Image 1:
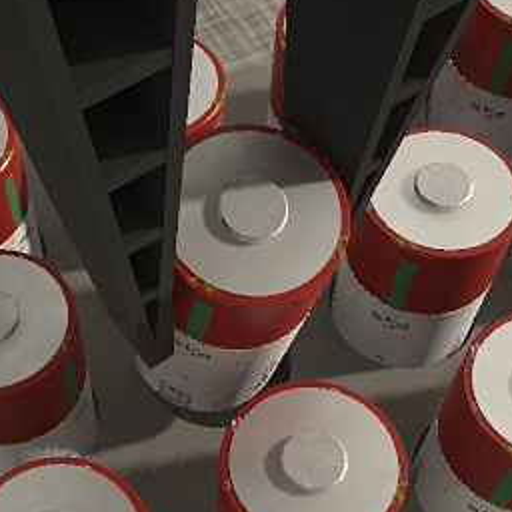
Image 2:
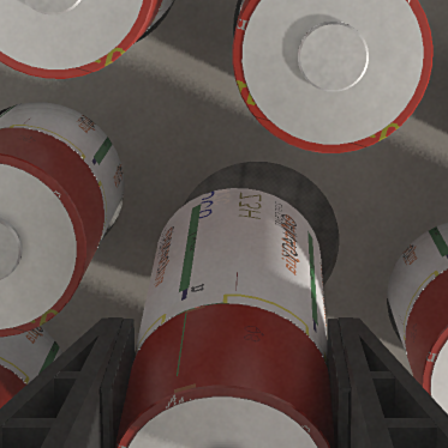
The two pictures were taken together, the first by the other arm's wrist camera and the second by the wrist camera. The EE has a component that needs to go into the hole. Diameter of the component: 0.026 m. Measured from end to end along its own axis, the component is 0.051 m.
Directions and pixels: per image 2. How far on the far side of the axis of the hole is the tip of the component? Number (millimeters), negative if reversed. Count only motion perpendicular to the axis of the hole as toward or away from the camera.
0

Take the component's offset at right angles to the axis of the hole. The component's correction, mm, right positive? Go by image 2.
3 mm

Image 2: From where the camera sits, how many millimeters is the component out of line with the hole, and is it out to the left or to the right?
3 mm, to the left

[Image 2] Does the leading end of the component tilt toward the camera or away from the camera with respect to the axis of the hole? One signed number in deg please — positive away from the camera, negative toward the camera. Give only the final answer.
-12

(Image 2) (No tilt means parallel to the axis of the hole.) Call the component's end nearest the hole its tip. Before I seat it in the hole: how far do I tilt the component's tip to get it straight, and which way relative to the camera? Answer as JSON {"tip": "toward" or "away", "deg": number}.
{"tip": "away", "deg": 12}
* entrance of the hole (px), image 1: (217, 359)
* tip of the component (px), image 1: (205, 340)
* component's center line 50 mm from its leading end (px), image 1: (251, 211)
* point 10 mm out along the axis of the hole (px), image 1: (218, 332)
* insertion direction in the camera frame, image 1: [0.03, 0.47, 0.88]
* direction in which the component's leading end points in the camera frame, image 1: [-0.07, 0.30, 0.95]
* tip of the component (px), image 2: (238, 260)
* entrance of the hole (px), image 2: (257, 241)
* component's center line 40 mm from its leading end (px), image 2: (227, 424)
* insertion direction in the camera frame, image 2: [0.00, -0.20, 0.98]
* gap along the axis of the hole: 10 mm
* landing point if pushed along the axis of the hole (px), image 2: (239, 241)
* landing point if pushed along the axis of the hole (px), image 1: (204, 367)
